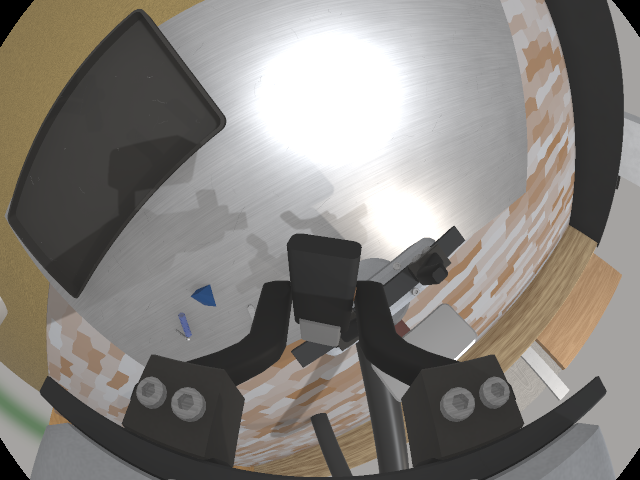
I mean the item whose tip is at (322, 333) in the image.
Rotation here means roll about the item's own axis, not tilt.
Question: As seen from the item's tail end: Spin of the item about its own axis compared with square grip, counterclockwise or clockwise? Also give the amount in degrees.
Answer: clockwise, 14°

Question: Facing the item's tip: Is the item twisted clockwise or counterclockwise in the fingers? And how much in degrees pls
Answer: counterclockwise, 14°
